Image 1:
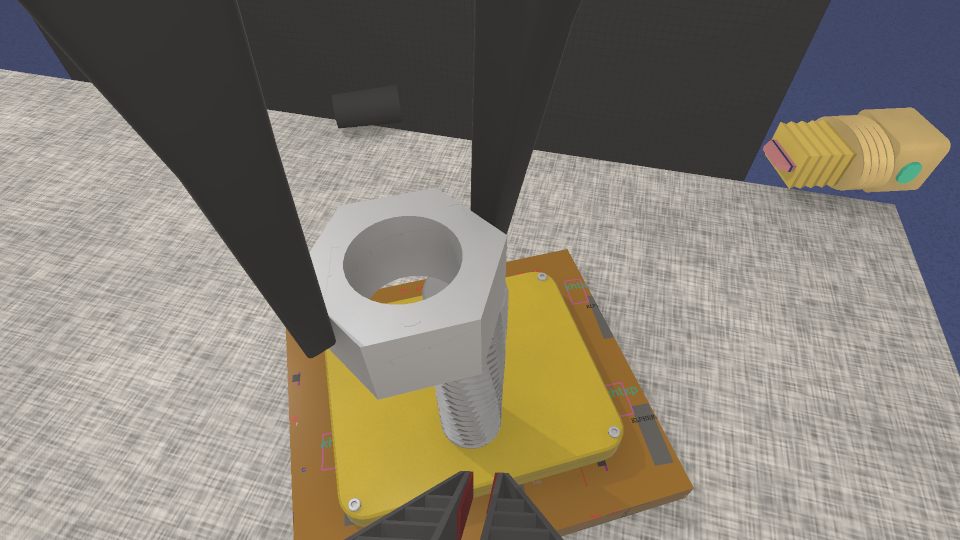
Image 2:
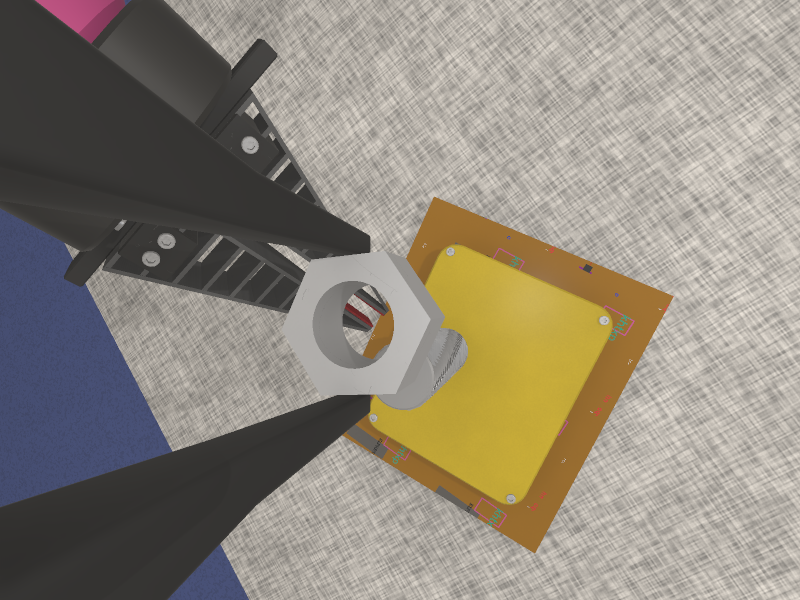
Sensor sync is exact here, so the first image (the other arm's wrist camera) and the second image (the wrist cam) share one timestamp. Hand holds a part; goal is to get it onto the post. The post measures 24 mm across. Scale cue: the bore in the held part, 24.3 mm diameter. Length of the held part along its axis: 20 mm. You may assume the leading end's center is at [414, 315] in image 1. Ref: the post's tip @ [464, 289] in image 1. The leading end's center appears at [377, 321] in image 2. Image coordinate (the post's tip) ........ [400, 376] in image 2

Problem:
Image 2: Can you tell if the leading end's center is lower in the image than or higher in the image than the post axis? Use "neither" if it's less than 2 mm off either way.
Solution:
Higher
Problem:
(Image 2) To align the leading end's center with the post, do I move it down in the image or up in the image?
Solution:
Down
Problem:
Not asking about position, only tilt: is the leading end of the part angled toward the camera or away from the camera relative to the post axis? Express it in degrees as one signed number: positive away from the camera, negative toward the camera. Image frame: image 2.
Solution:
0
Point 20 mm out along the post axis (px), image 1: [462, 237]
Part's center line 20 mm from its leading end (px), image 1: [403, 258]
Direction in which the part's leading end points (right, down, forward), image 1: [0.01, 0.65, 0.76]
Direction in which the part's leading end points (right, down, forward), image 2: [0.29, 0.01, 0.96]
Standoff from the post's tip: 10.5 mm
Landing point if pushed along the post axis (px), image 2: [387, 320]
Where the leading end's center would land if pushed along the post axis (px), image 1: [418, 340]
